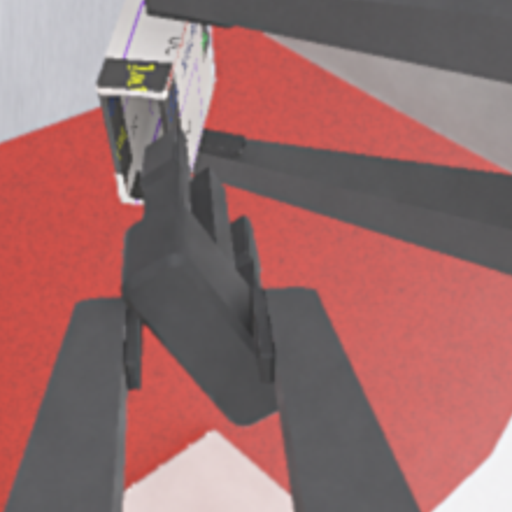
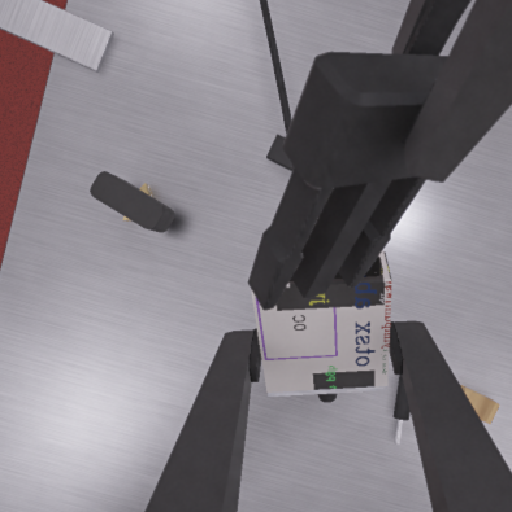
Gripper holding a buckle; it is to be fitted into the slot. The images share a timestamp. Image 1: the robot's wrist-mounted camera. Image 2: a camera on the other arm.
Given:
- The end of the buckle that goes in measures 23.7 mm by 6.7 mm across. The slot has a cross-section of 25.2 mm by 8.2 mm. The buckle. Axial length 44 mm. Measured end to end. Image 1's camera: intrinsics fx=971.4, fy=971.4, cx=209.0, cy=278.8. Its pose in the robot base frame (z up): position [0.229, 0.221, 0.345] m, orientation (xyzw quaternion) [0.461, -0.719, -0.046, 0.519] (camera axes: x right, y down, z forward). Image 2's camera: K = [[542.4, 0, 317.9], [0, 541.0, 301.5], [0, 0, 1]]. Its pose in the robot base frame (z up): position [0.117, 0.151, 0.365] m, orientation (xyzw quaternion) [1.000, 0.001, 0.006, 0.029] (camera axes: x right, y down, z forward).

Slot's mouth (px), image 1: [141, 151]
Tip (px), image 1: [199, 186]
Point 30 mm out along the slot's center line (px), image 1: [95, 305]
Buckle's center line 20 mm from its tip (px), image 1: [204, 250]
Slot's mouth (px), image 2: [320, 267]
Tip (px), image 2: [305, 283]
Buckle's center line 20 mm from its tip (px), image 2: [346, 207]
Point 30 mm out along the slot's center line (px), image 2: [312, 122]
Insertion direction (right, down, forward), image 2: [0.05, 0.79, 0.61]
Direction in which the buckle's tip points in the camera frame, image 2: [-0.34, 0.58, 0.74]
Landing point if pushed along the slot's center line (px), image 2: [306, 298]
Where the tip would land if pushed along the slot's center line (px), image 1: [203, 170]
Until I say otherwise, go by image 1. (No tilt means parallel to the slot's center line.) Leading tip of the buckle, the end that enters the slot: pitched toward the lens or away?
Away
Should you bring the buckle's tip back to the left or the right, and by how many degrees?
The right, 7°
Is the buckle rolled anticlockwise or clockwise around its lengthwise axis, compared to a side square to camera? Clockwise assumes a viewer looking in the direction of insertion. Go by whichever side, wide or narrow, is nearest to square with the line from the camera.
Anticlockwise
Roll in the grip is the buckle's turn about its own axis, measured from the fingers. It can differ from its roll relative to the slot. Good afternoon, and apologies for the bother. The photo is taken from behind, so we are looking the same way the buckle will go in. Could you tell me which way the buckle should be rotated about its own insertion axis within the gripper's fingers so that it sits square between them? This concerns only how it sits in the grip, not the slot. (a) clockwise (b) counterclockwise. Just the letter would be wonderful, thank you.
a
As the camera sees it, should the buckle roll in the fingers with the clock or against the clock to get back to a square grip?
with the clock
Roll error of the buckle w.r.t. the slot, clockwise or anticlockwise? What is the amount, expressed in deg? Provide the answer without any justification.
Anticlockwise, 31°
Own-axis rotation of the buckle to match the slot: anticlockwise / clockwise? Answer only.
Clockwise
